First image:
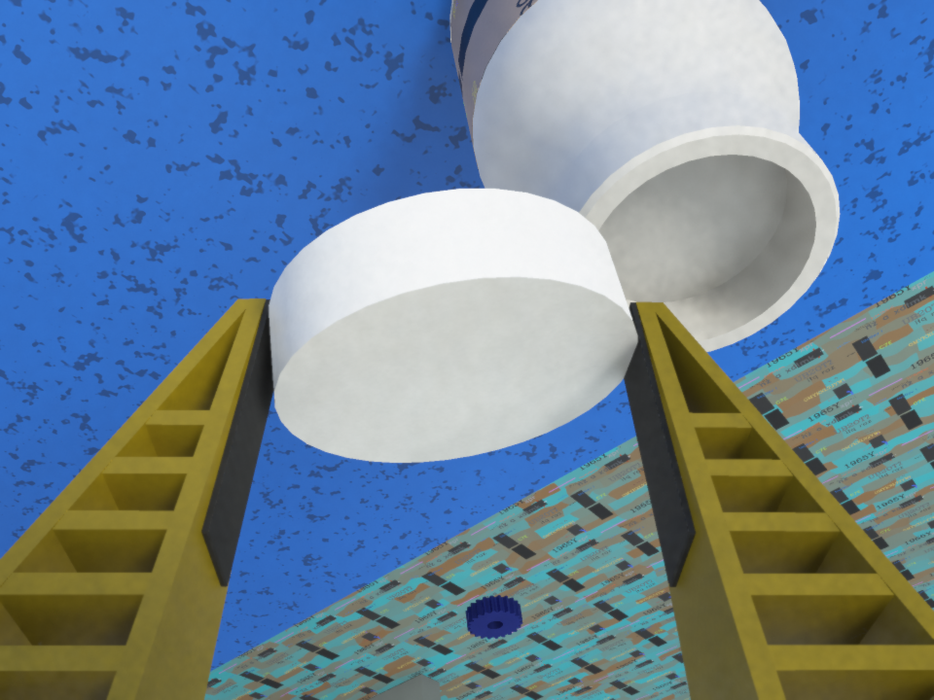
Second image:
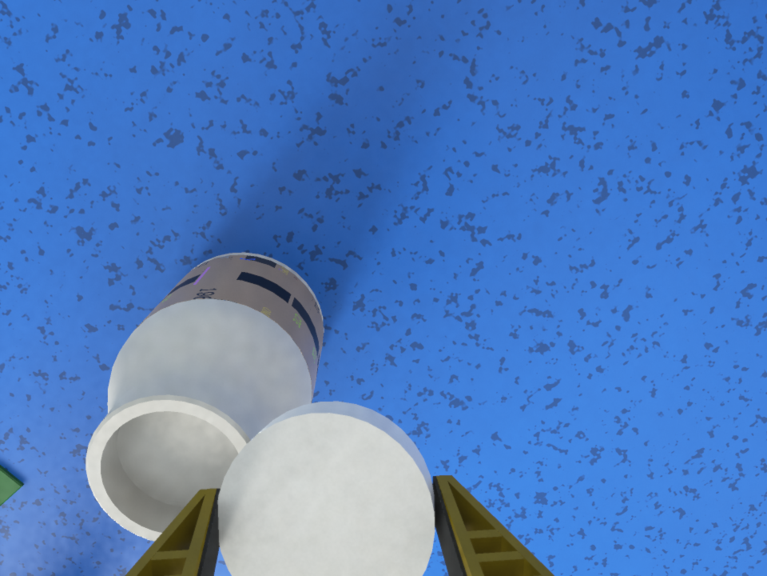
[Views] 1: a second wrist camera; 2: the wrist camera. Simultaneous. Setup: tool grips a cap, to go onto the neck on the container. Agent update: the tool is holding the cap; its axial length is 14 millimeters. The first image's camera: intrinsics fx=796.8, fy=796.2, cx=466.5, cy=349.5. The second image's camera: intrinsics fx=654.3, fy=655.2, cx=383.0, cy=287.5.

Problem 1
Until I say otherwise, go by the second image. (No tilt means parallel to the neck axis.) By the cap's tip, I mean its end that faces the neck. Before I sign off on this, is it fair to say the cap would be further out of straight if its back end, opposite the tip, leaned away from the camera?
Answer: No
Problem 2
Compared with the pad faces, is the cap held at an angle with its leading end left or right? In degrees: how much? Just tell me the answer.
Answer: right, 10°
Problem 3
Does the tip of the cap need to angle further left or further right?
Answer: Further left
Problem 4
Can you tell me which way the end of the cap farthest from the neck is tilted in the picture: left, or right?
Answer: Left
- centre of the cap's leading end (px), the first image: [444, 305]
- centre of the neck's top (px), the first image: [700, 258]
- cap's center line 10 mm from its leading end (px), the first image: [455, 362]
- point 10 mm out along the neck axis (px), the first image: [720, 295]
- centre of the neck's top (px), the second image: [172, 474]
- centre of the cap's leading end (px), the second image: [333, 501]
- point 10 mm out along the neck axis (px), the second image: [161, 497]
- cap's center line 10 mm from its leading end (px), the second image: [326, 516]
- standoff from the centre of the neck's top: 11 mm
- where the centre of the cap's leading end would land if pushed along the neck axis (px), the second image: [335, 477]
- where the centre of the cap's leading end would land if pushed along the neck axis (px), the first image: [439, 264]
